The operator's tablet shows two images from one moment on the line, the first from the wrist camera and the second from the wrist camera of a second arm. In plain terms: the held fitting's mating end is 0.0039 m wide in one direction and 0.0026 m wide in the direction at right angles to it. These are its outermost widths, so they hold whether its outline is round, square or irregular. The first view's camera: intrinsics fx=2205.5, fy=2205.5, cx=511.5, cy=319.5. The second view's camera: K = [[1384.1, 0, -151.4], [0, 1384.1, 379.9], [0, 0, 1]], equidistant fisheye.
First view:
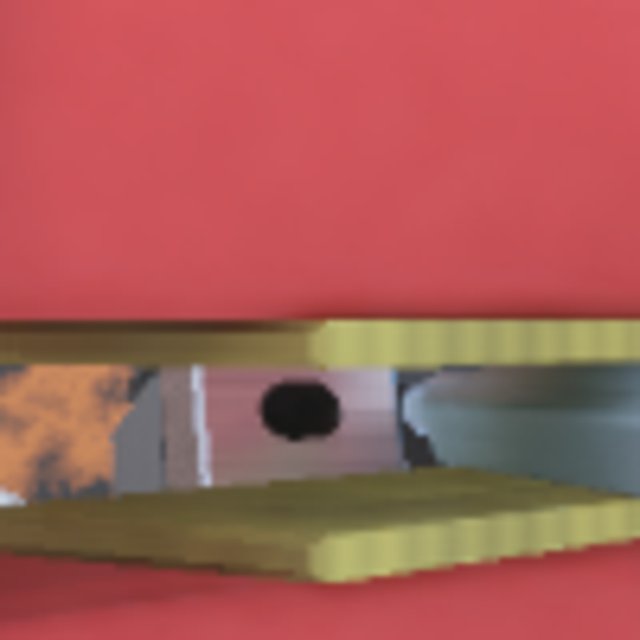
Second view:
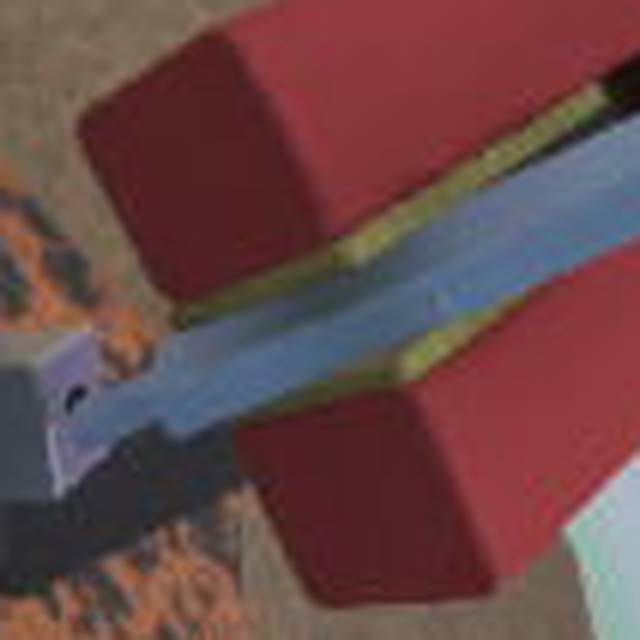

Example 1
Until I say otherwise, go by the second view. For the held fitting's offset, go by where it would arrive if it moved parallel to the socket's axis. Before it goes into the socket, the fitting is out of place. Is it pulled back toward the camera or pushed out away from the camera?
Pulled back
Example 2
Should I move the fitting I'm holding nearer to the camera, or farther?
I should move it farther.
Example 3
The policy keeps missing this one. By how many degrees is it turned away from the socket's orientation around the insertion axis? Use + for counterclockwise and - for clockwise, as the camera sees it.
22°
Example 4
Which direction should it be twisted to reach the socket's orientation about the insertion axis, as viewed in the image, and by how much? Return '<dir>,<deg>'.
clockwise,22
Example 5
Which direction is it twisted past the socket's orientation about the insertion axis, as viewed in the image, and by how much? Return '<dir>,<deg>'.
counterclockwise,22
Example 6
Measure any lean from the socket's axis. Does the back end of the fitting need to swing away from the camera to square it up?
Yes
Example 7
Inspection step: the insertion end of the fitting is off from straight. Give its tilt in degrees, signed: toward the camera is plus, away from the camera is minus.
-7°
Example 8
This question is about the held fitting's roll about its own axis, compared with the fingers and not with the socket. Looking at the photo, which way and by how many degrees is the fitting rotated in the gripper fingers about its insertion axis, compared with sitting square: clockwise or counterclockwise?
counterclockwise, 22°
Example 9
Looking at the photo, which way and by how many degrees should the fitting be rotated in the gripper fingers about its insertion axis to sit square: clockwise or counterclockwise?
clockwise, 22°
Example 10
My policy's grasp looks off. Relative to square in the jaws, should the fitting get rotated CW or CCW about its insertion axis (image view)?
CW
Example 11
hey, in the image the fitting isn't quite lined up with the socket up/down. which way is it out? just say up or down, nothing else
down
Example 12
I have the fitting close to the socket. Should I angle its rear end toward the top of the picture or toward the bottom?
Bottom
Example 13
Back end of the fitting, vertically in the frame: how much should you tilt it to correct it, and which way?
17°, down
